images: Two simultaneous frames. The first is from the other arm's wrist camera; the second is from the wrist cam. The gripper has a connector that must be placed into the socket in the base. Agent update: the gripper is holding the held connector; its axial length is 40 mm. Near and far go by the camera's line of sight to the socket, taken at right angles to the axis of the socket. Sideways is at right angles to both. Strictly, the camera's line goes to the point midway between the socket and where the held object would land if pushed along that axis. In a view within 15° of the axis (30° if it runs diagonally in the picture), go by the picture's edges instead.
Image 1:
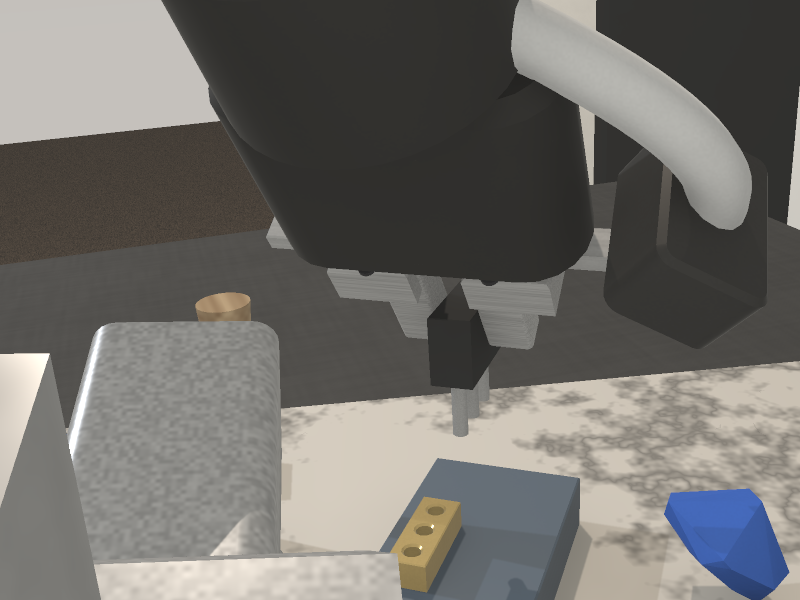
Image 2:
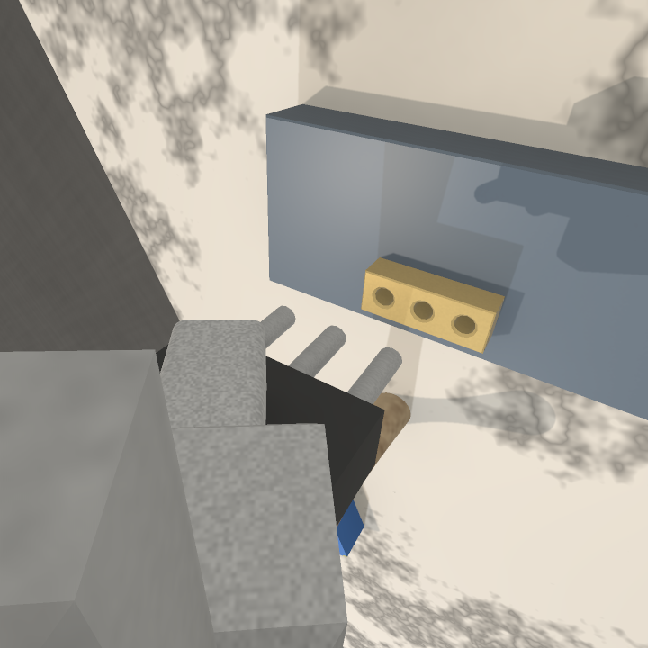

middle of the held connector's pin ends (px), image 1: (472, 415)
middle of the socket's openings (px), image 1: (424, 529)
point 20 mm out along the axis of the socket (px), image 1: (421, 477)
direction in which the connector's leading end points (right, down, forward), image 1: [0.06, 0.93, 0.35]
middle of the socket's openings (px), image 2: (422, 311)
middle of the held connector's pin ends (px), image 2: (335, 335)
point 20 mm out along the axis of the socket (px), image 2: (393, 349)
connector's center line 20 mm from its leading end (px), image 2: (277, 396)
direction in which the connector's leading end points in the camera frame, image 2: [0.51, -0.50, 0.70]
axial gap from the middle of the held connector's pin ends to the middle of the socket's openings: 42.1 mm
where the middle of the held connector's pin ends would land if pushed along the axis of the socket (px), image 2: (413, 254)
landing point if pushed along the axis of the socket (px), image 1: (476, 527)

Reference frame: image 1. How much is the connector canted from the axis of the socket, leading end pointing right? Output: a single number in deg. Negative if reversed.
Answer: 0

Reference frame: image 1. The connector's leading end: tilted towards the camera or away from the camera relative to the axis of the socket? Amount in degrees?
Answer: 0°

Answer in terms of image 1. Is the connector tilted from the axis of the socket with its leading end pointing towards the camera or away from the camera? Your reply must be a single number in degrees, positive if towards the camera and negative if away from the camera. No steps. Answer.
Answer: 0
